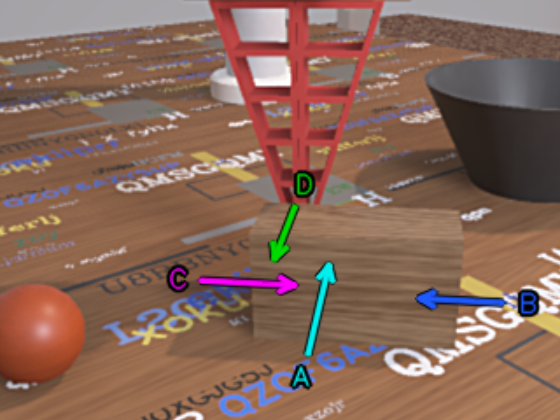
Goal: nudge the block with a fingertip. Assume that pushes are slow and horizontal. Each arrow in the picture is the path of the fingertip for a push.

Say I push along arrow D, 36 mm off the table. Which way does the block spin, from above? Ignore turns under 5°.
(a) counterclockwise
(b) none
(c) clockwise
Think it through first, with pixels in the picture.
The push goes from (295, 206) to (274, 258).
In the picture, it goes mostly down.
The center of mass is at (356, 274). Projected to the push's height, it's at (357, 248).
The push's line passes left of the center of mass.
Pushing down, left of the center of mass, turns it counterclockwise.
Answer: a
